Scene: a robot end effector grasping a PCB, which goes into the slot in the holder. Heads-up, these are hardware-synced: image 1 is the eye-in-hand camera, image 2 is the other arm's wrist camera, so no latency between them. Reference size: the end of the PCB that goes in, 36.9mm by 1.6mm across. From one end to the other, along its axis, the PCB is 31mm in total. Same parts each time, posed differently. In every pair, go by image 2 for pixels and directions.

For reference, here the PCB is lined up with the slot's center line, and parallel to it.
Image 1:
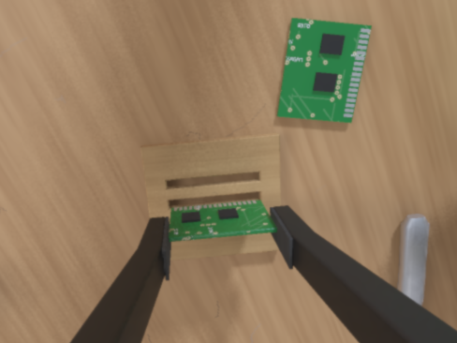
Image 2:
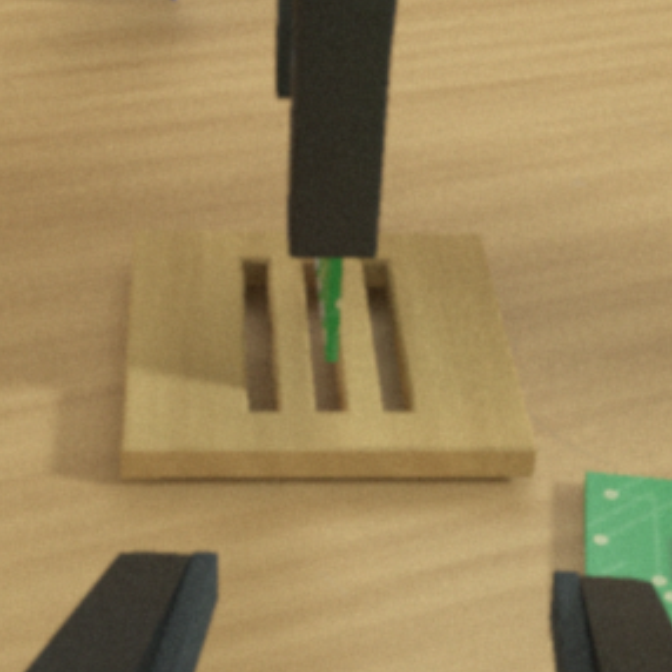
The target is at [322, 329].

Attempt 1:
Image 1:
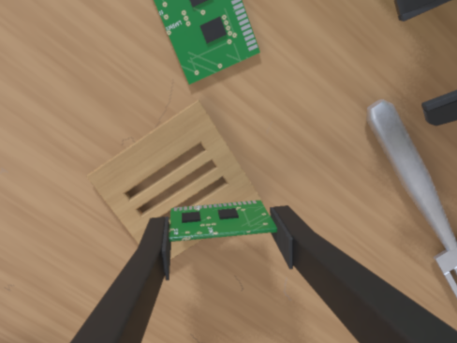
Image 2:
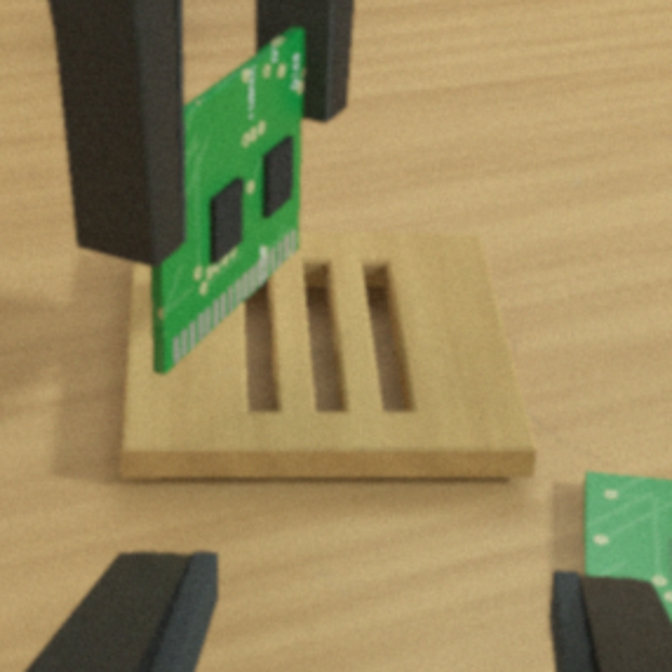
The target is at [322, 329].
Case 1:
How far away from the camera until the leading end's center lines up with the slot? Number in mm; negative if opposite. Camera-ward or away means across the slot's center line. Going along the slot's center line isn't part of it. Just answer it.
+11.7
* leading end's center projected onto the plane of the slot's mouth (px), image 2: [230, 373]
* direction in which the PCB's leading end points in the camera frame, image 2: [-0.06, 0.80, 0.59]

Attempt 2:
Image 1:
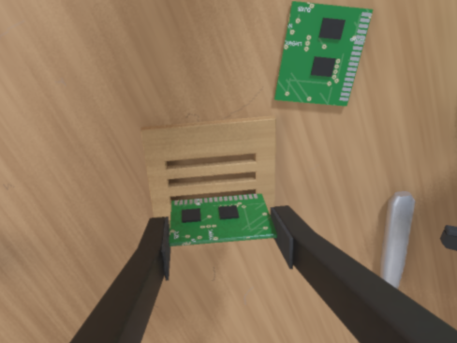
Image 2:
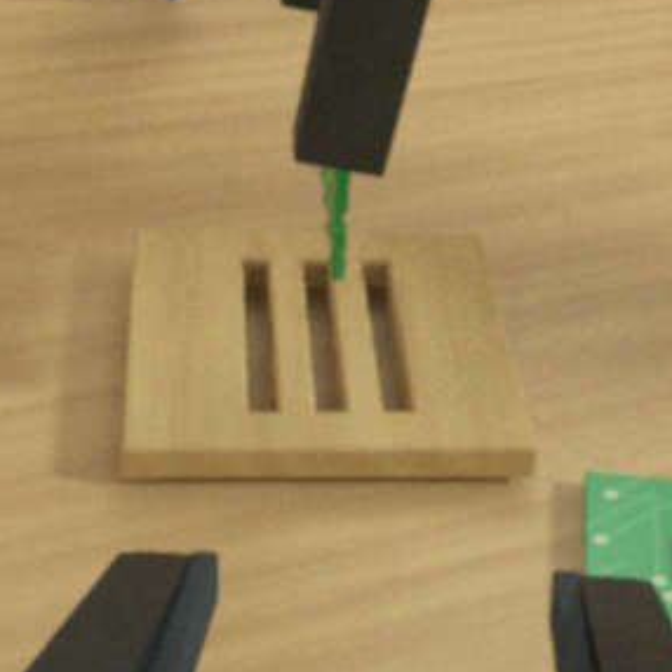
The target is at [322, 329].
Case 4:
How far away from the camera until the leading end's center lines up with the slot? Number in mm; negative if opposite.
+0.7
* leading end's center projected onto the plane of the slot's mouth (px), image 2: [323, 332]
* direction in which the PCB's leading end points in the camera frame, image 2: [-0.06, 0.80, 0.60]

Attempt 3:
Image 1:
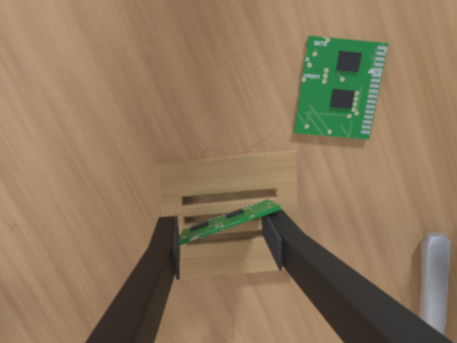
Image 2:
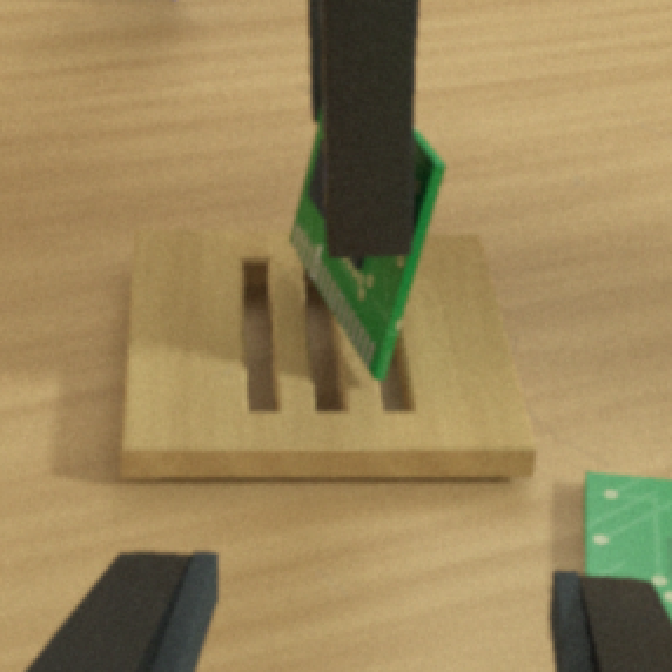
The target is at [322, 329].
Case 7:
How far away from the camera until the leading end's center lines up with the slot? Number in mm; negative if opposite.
-2.5
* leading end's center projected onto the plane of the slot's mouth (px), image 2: [333, 321]
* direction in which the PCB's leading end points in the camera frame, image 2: [-0.25, 0.80, 0.55]

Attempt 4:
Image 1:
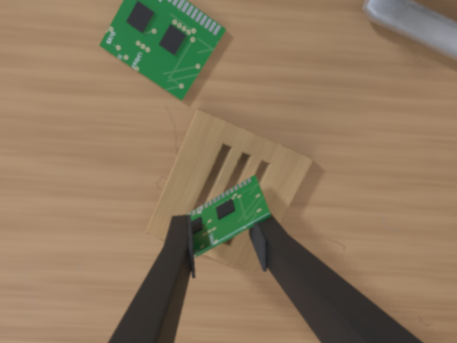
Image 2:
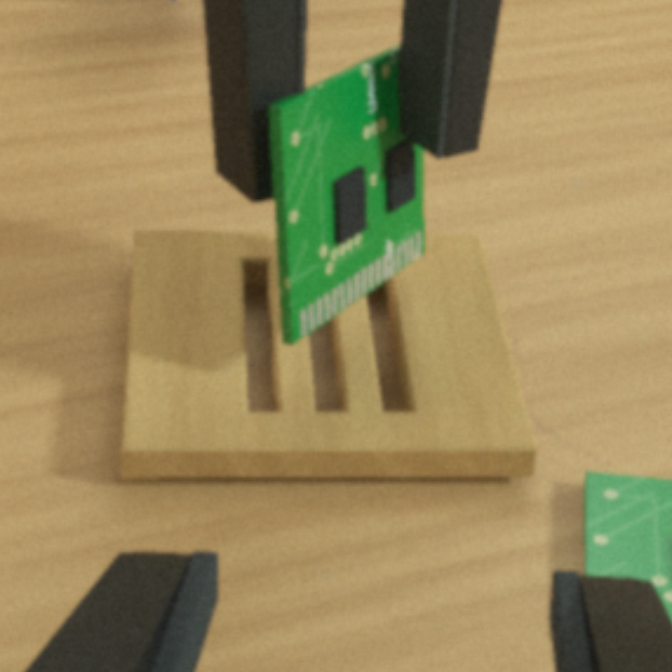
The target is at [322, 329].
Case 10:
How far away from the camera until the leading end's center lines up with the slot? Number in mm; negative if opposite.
-1.7
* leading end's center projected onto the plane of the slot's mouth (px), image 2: [356, 325]
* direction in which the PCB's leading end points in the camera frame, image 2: [0.02, 0.87, 0.49]

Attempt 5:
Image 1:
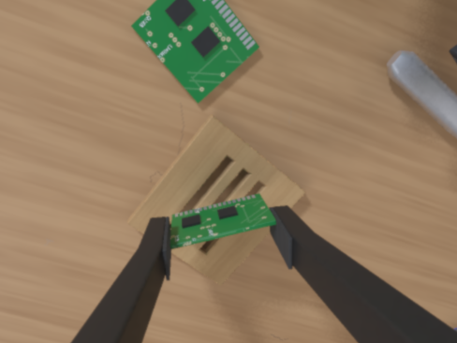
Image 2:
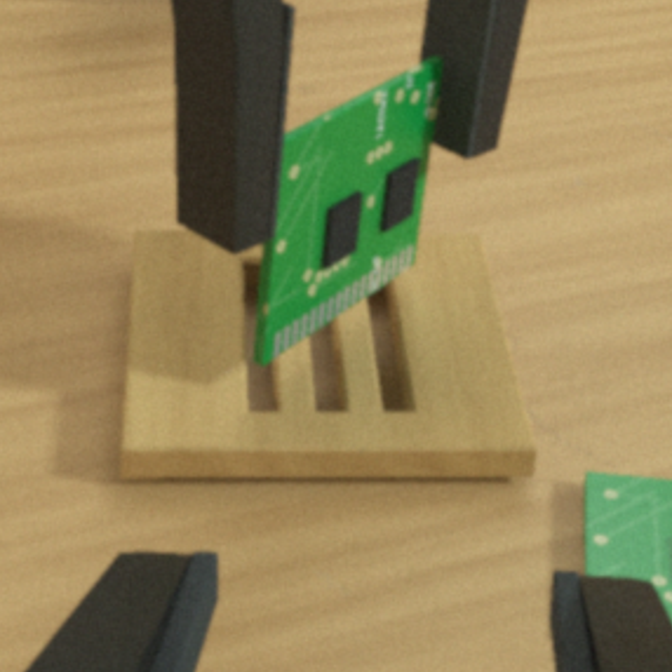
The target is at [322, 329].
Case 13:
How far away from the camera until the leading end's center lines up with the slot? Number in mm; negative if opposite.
+1.1
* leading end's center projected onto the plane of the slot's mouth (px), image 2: [336, 334]
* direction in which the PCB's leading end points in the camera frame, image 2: [-0.12, 0.79, 0.60]
